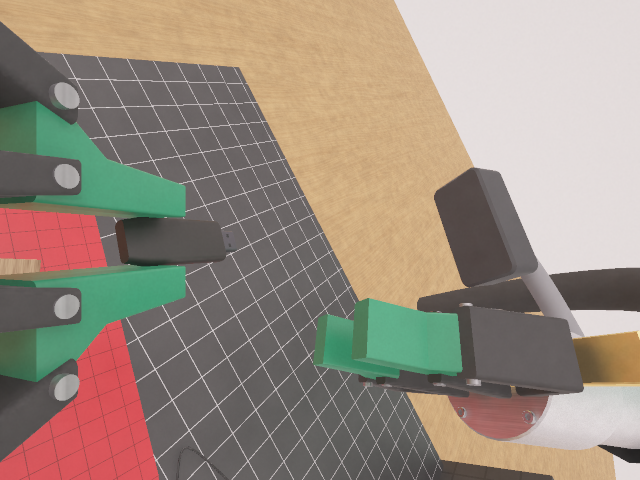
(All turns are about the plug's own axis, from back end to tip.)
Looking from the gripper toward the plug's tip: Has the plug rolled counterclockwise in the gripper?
Yes

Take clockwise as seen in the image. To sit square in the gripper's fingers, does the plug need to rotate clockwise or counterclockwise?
Clockwise

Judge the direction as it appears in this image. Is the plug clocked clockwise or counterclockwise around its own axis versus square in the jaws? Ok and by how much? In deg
Counterclockwise, 19°

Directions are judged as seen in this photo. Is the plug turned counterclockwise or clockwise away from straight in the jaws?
Counterclockwise
